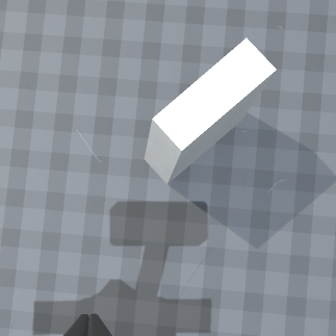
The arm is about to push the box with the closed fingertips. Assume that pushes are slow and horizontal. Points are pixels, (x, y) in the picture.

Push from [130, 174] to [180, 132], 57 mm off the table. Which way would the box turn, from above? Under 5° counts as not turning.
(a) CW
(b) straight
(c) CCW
b
